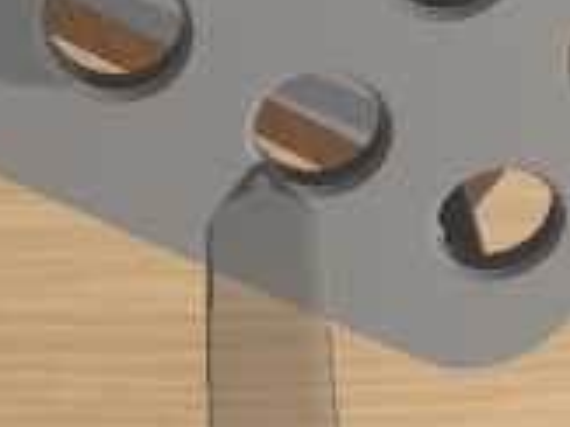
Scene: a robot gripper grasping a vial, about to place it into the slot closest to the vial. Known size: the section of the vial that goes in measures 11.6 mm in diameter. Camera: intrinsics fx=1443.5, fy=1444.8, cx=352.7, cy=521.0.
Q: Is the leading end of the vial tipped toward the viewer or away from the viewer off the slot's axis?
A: Toward
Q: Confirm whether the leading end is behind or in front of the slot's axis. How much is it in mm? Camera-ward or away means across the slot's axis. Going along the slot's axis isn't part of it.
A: In front, 2 mm
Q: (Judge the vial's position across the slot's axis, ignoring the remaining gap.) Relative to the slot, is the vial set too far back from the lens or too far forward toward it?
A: Too far forward toward the lens, 2 mm.
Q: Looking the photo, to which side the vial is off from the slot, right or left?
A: Left
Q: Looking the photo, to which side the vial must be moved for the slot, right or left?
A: Right
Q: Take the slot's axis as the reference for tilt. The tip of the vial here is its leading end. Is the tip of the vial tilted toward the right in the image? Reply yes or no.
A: yes
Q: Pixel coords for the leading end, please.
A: [261, 173]
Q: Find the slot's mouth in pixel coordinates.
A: [319, 135]
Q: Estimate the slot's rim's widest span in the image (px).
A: 131 px
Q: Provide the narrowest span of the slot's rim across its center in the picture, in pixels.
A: 114 px
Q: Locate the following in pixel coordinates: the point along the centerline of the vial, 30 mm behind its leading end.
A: [271, 379]
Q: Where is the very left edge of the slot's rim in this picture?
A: [254, 144]
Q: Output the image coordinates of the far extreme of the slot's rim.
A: [325, 190]
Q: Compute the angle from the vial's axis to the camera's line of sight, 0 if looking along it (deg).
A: 37°
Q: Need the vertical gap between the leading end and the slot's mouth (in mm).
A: 9 mm
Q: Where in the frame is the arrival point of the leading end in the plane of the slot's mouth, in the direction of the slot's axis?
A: [256, 127]
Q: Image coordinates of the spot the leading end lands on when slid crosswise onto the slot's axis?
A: [326, 181]
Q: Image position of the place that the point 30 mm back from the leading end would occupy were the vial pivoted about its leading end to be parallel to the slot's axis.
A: [281, 364]
